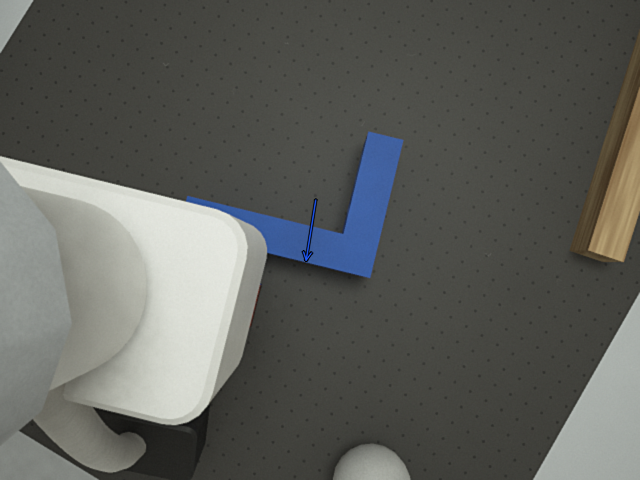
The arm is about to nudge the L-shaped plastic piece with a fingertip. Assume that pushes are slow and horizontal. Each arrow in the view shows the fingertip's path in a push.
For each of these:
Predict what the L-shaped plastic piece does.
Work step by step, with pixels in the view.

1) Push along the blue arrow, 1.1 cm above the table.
Center of mass: (312, 221)
Path: (315, 199) to (306, 260)
The line of the push goes through the center of mass.
That leaves almost no lever to turn it.
Answer: It slides along with almost no turn.
